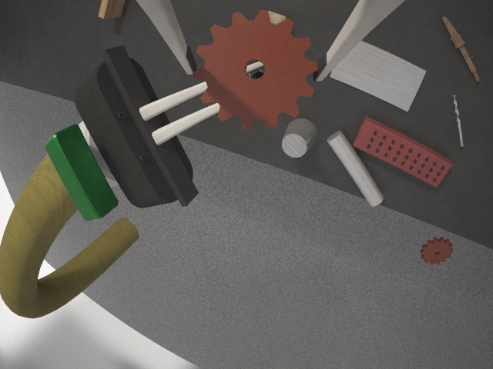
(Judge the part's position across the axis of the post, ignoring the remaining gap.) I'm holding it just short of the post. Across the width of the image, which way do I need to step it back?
To the right.
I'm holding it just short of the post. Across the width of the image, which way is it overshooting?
To the left.
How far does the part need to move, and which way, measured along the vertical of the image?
5.0 mm toward the bottom
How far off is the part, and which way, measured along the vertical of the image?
5.0 mm toward the top
